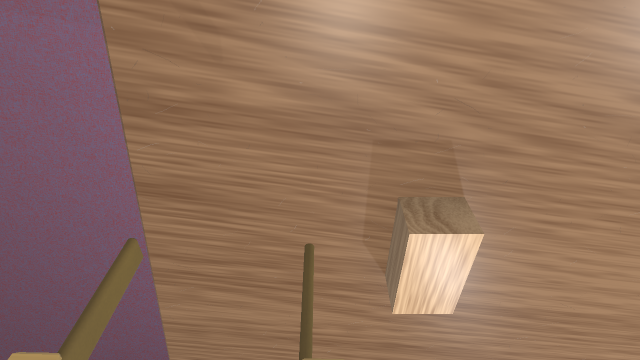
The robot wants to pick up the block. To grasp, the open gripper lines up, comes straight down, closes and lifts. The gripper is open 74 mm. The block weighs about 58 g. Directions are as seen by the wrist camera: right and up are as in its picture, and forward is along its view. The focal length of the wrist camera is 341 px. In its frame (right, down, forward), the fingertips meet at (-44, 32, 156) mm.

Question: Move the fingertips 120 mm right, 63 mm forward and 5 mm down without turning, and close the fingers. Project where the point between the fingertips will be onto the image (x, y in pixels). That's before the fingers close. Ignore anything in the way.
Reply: (438, 237)

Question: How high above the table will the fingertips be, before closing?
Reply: 8 mm

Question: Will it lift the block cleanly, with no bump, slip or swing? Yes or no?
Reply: Yes

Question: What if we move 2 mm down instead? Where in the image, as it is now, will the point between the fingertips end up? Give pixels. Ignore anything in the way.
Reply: (223, 254)

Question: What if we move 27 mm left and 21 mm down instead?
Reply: (163, 295)

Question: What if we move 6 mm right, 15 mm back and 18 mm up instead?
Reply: (227, 214)

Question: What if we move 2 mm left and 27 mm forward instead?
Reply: (234, 239)

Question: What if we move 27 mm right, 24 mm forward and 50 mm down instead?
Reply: (287, 335)

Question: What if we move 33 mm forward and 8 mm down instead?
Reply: (240, 251)

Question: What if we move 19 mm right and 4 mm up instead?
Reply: (265, 241)
